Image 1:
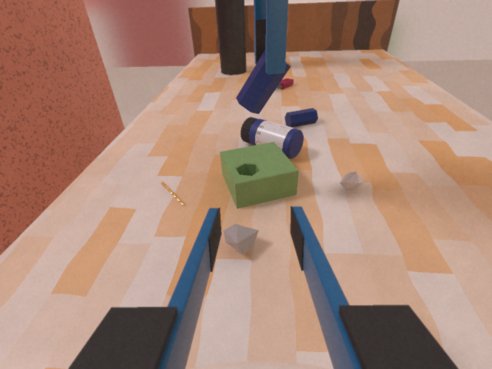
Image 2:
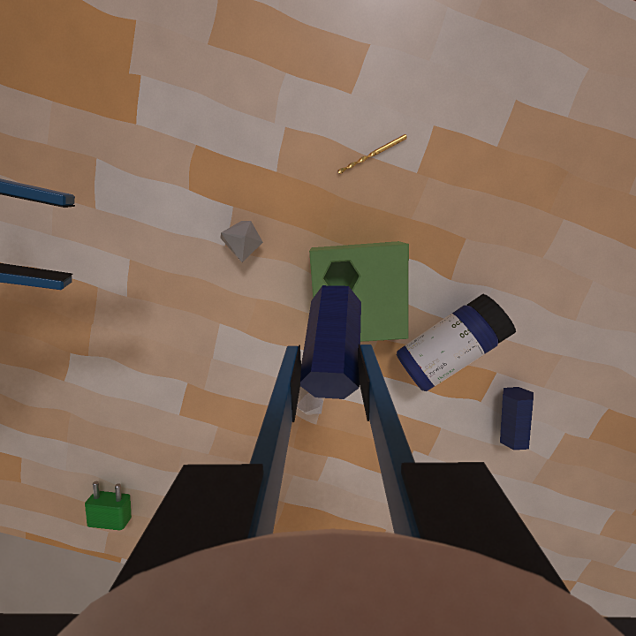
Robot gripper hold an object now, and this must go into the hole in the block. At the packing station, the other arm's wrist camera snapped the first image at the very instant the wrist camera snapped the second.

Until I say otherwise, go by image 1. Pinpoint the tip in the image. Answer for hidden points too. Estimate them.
(247, 106)

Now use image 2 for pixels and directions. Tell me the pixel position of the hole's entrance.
(341, 277)

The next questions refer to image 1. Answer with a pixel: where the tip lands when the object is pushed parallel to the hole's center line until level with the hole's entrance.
(249, 171)

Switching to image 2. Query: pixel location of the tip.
(336, 301)

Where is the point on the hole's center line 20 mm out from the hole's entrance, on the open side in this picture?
(342, 283)

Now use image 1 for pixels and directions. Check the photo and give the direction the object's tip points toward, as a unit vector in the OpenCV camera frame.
[-0.53, 0.71, 0.47]

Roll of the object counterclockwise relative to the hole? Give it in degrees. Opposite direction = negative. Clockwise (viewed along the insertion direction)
-2.4

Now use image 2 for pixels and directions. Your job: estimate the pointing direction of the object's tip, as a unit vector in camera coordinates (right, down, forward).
[0.10, -0.76, 0.64]

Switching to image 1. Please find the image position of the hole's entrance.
(247, 168)

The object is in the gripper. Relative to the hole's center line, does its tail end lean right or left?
Right

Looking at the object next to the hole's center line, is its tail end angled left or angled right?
Right

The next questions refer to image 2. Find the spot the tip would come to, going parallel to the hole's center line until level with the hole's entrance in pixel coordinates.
(333, 278)

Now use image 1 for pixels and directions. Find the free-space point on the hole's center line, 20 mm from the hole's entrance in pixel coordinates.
(247, 150)

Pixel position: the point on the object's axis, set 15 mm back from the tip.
(257, 89)

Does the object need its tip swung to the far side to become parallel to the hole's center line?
Yes

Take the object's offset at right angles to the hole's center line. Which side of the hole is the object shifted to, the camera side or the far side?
The camera side, 4.8 mm.

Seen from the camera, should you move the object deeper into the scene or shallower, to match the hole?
Deeper

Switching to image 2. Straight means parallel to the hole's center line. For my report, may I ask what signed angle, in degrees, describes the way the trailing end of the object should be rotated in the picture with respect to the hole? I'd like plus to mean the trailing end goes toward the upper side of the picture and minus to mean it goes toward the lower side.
+34.1°
